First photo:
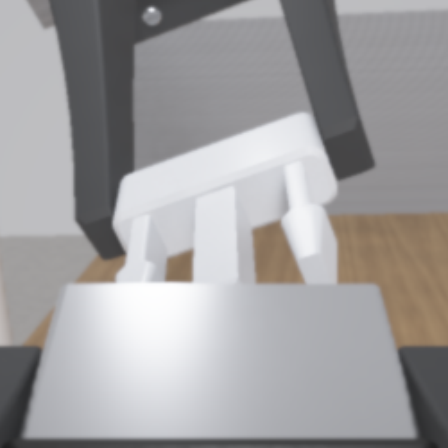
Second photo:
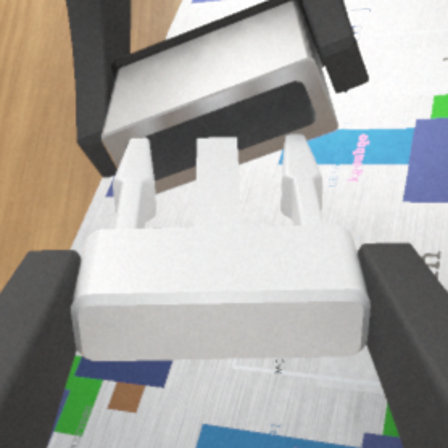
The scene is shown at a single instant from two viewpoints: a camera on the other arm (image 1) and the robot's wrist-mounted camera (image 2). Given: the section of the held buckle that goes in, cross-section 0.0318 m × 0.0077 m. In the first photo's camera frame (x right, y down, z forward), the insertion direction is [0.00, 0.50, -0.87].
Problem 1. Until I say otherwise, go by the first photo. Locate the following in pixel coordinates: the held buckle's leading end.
[225, 308]
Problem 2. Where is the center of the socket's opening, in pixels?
[220, 332]
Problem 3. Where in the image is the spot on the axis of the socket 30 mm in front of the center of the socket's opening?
[220, 217]
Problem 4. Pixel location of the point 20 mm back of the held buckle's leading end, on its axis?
[224, 233]
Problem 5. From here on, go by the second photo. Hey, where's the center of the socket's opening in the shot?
[219, 133]
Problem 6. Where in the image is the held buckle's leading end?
[217, 157]
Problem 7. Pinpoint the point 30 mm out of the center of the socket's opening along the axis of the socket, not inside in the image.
[221, 236]
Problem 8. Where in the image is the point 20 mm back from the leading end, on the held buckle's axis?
[218, 226]
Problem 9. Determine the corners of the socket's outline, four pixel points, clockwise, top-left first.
[121, 144], [301, 77], [319, 121], [143, 185]
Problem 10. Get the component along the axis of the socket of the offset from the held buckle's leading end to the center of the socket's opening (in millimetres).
6.2
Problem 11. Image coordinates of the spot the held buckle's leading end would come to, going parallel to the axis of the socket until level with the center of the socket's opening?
[217, 138]
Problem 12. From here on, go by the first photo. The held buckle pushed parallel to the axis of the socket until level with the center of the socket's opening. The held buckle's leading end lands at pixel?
[226, 337]
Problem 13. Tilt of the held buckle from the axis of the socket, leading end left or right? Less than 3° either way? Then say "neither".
neither
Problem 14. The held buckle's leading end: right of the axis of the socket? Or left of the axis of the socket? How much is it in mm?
0.8 mm right
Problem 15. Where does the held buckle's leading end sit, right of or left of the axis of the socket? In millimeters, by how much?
0.8 mm right
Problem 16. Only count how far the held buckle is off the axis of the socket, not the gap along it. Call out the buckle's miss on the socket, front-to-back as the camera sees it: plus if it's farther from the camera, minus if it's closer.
+0.8 mm
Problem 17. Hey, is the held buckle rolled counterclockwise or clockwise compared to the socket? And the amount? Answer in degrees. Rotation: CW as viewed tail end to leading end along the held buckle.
21° clockwise
